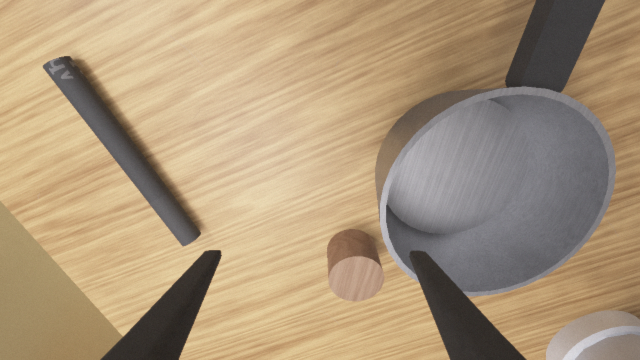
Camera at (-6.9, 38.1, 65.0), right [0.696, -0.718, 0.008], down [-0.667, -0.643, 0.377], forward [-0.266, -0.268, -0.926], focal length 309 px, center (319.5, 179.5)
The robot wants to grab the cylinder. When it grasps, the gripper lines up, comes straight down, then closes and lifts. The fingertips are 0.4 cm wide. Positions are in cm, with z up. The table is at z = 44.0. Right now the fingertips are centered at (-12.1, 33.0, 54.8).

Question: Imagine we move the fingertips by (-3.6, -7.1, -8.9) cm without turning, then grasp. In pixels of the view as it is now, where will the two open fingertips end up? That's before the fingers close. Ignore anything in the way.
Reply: (302, 266) and (400, 266)

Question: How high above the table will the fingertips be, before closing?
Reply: 1.9 cm

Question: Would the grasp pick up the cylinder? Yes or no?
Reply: Yes

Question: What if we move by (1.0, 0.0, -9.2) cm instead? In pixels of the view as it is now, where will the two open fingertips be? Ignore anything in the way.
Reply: (270, 161) and (382, 162)

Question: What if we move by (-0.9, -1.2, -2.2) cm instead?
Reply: (244, 252) and (398, 252)
